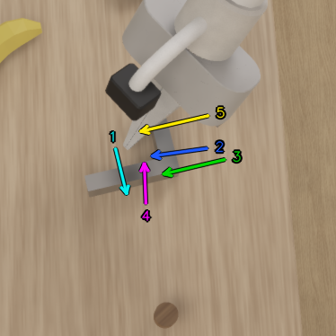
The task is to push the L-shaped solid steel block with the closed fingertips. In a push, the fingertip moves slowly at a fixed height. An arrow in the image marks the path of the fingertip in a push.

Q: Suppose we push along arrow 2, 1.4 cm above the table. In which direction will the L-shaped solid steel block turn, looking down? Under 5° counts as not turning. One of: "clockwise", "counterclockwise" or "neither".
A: neither
